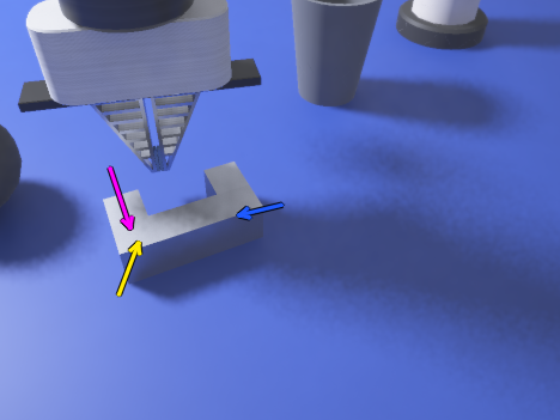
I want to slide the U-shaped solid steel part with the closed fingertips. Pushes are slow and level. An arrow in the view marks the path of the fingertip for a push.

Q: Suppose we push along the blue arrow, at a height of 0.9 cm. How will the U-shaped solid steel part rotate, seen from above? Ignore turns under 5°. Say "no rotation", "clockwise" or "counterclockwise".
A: no rotation
